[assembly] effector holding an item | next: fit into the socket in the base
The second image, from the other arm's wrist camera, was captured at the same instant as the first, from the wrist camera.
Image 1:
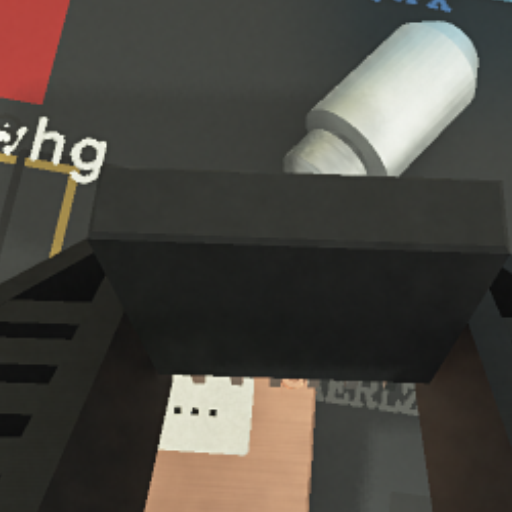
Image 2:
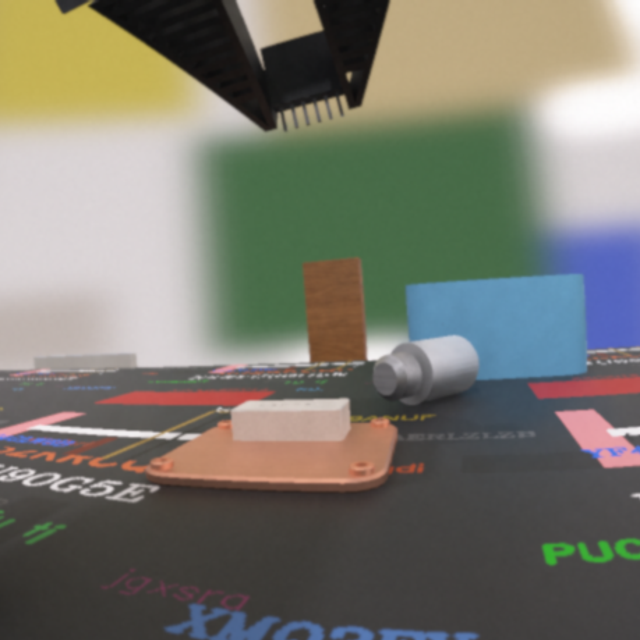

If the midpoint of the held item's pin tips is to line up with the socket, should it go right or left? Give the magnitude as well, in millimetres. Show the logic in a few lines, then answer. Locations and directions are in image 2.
Leading end at (314, 123), socket at (290, 404)
Gap along the axis ≈ 82.8 mm
Pushed straight in, it lands at (337, 404)
Its miss has a component of 46.6 px right
Scale that way ≈ 3.41 px/mm
Offset = 46.6 / 3.41 = 13.7 mm
Answer: Left, 13.7 mm

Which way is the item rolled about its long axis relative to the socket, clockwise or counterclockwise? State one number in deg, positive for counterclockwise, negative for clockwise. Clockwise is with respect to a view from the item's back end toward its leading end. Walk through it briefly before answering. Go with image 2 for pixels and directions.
Across its leading end, its midline runs from (284, 131) to (344, 115)
Matched to the socket, that would run from (284, 131) to (344, 114)
So it's rolled about 1° counterclockwise
Answer: 1

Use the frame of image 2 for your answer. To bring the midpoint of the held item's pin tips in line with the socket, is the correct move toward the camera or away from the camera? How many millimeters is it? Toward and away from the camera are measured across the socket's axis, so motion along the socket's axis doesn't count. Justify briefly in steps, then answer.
Leading end at (314, 123), socket at (290, 404)
Gap along the axis ≈ 82.8 mm
Pushed straight in, it lands at (337, 404)
Its miss has a component of 2.4 px toward the camera
Scale that way ≈ 0.61 px/mm
Offset = 2.4 / 0.61 = 3.9 mm
Answer: Away, 3.9 mm

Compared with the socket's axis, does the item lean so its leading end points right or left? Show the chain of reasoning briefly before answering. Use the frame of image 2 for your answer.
Leading end at (314, 123)
30 mm back along its center line: (295, 48)
If it were straight, that would be at (303, 36)
The difference has a component of 8.5 px left
At about 3.16 px/mm, that's 8.5 / 3.16 = 2.7 mm
Its back end leans asin(2.7 / 30) = 5° that way, so its leading end points right
Answer: Right

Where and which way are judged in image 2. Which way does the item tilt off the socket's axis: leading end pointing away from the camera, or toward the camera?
Toward

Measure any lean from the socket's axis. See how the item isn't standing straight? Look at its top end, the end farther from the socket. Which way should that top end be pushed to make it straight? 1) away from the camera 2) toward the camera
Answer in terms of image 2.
2

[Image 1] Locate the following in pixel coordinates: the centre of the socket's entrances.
(168, 409)

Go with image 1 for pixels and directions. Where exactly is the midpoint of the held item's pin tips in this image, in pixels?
(294, 381)

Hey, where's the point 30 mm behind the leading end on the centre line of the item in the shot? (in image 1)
(299, 230)

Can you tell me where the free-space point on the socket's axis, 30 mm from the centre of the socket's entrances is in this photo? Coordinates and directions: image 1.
(162, 399)

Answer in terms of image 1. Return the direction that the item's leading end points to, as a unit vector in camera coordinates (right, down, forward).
[-0.03, 0.45, 0.89]

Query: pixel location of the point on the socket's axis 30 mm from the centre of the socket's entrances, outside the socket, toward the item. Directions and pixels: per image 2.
(283, 303)

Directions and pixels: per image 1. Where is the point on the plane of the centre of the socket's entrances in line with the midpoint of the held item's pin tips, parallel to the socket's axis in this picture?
(239, 419)

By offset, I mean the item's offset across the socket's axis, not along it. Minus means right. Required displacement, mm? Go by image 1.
14.1 mm

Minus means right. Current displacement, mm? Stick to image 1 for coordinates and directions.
-14.1 mm

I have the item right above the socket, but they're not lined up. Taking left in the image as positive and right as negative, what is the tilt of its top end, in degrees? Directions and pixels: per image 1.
7°

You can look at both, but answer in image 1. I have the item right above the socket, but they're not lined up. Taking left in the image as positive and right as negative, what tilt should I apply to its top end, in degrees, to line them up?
-7°
